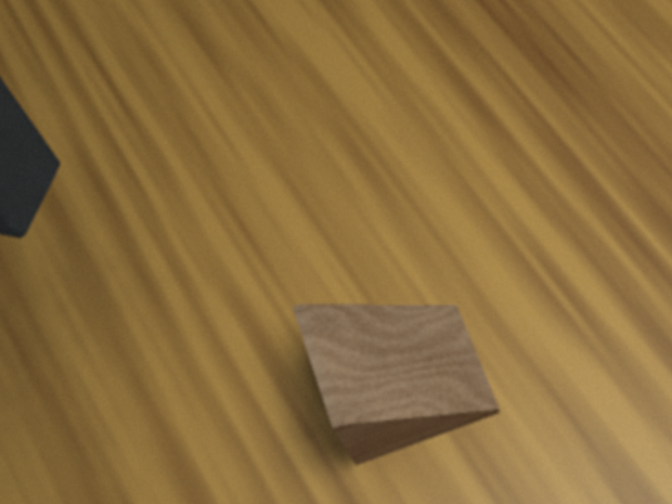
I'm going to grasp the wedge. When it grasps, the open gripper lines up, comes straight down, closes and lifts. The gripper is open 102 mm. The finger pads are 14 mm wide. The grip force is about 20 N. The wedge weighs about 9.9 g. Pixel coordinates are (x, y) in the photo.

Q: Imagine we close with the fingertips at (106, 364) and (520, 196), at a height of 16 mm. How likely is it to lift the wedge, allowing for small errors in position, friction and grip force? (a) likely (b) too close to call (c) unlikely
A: c
